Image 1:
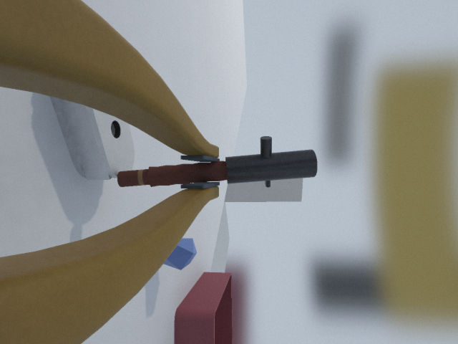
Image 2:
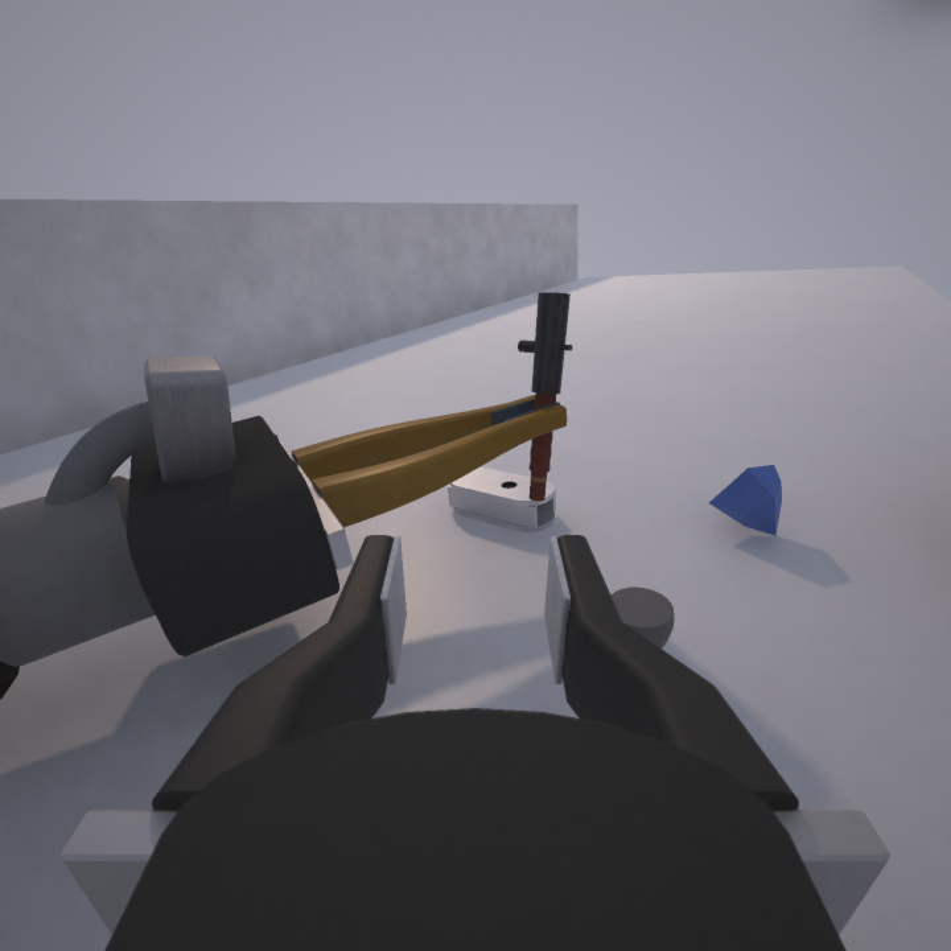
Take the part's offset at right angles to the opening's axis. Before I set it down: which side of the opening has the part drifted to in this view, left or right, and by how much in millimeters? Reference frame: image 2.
Right, 14 millimeters
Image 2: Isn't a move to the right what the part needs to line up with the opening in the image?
No
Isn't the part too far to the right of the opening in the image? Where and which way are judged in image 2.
Yes
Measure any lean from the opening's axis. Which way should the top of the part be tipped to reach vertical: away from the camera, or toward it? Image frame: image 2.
toward
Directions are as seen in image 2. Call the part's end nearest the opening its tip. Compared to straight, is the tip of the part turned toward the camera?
Yes
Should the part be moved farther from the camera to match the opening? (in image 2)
Yes
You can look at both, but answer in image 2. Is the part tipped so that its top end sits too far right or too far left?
right
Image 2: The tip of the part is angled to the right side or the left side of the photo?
It is angled to the left side.
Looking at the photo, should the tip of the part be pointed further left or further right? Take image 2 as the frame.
It should be pointed further right.
